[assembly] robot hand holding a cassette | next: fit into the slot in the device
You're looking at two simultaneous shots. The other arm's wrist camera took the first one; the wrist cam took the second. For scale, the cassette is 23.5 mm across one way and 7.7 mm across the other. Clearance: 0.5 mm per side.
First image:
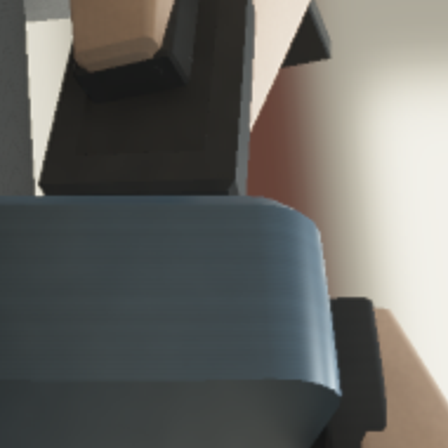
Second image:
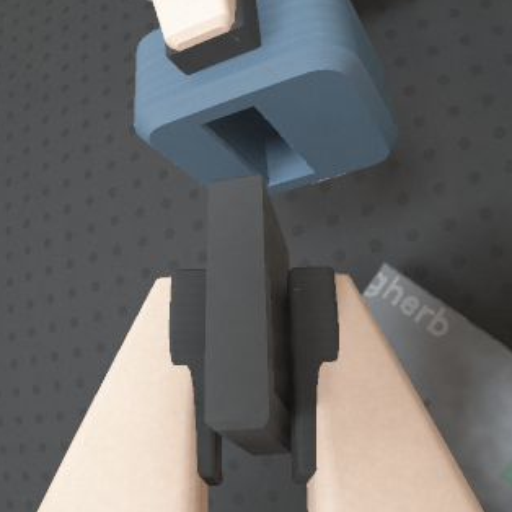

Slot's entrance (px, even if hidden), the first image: [118, 295]
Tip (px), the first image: [139, 207]
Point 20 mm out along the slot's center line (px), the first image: [118, 146]
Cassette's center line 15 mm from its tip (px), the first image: [154, 108]
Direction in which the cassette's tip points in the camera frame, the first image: [-0.14, 0.82, -0.55]
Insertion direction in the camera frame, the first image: [0.00, 0.83, -0.56]
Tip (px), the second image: [252, 215]
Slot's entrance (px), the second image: [262, 150]
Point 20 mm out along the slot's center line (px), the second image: [274, 261]
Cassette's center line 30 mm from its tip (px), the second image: [256, 402]
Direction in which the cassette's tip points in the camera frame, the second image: [-0.02, -0.84, 0.54]
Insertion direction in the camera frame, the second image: [-0.08, -0.90, 0.43]
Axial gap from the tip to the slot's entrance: 12.6 mm
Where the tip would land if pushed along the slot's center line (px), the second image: [246, 147]
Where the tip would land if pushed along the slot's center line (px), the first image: [141, 303]

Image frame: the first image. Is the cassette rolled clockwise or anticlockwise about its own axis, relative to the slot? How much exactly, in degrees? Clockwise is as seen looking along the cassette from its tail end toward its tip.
Clockwise, 14°

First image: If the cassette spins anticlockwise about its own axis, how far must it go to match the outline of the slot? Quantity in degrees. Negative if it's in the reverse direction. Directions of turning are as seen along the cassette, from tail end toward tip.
14

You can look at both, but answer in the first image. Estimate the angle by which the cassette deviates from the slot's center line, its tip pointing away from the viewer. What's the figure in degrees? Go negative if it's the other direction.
0

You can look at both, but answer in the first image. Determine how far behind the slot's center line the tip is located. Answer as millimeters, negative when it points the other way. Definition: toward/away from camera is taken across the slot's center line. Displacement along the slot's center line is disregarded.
1.9

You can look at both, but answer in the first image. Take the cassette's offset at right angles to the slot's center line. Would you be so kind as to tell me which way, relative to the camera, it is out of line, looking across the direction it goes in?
Away from the camera

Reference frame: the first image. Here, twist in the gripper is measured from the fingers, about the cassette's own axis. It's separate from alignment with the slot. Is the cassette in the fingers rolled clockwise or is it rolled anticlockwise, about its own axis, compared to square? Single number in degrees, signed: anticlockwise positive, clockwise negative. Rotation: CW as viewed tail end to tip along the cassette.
12

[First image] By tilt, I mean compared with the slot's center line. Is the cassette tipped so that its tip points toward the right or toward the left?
Its tip points toward the left.

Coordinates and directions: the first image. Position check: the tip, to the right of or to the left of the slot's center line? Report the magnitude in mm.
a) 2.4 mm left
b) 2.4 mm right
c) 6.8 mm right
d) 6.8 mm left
b
